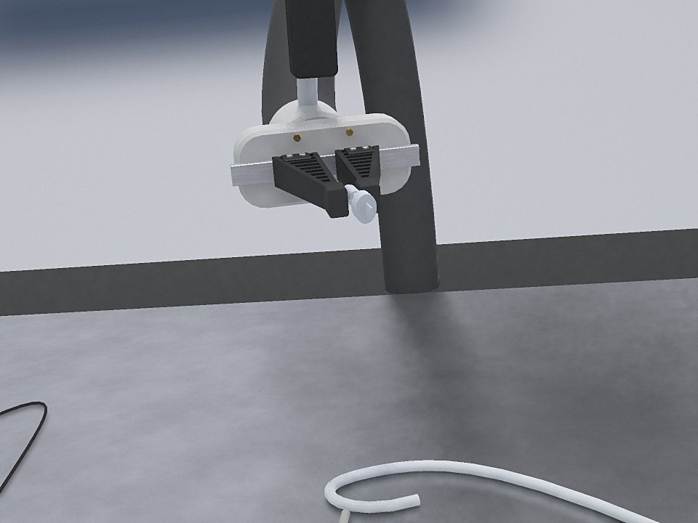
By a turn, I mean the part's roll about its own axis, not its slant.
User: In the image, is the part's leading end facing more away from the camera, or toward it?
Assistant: toward

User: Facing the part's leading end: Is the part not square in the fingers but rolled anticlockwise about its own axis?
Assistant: no

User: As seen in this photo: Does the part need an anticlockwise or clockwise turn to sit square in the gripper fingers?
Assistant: anticlockwise
